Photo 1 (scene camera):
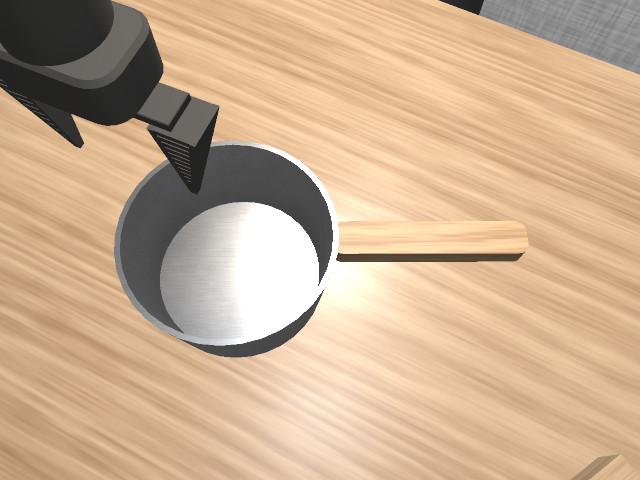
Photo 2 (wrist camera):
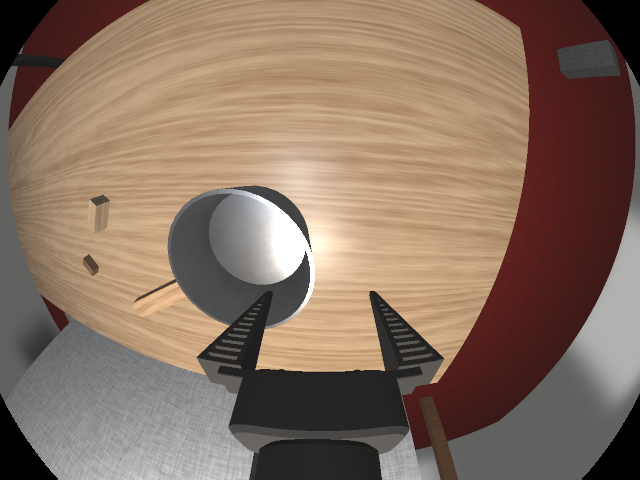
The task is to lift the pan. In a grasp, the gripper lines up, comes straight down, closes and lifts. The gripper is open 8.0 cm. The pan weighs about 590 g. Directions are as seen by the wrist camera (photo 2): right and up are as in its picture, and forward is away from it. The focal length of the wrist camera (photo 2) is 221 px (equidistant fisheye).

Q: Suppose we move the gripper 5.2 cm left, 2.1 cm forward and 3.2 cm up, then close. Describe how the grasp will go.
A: A finger hits the pan on the way in.

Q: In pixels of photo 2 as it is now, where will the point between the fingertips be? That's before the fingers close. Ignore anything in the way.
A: [263, 252]
